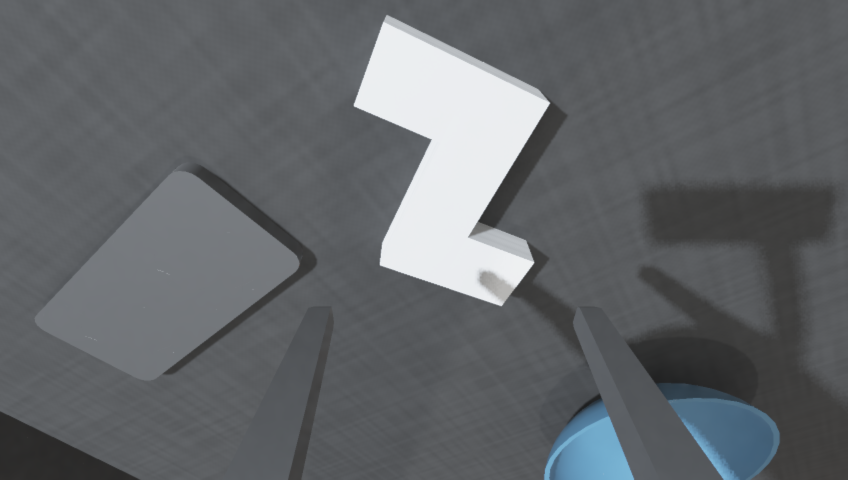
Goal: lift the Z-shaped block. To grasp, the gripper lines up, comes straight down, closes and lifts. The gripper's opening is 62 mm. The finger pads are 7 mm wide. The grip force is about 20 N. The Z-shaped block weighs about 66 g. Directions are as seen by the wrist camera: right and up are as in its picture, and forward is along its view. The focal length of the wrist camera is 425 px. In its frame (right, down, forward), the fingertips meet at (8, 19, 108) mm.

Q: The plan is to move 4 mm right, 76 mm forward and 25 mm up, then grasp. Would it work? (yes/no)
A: yes

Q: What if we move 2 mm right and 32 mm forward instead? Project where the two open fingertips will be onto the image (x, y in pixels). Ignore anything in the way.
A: (359, 297) and (546, 297)

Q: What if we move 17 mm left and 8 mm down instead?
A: (266, 345) and (509, 345)

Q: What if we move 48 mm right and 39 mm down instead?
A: (523, 467) and (763, 466)

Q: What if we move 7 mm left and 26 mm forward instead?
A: (326, 299) and (522, 300)

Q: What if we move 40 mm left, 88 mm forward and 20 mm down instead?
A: (286, 323) and (421, 323)

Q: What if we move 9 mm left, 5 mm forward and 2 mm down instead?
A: (303, 316) and (536, 317)
